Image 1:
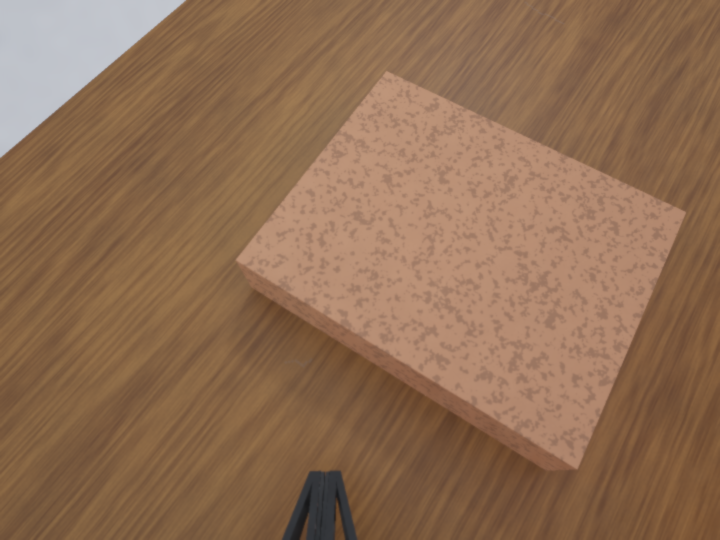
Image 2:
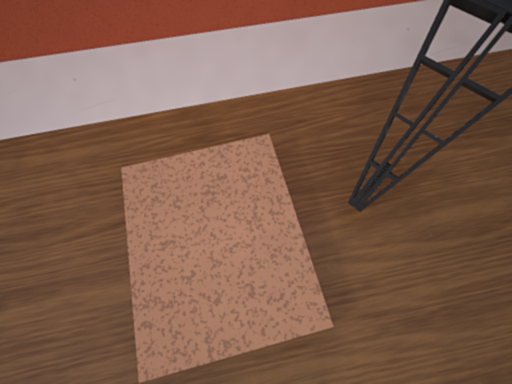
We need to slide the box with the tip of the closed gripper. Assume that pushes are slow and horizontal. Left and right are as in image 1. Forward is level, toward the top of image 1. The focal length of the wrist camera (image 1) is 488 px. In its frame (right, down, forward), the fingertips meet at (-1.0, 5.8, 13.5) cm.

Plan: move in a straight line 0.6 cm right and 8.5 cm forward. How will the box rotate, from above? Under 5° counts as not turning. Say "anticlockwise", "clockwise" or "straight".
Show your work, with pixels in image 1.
The push goes from (325, 478) to (349, 209).
In image 1, it goes mostly up.
The center of mass is at (458, 251).
The push's line passes left of the center of mass.
Pushing up, left of the center of mass, turns it clockwise.
Answer: clockwise
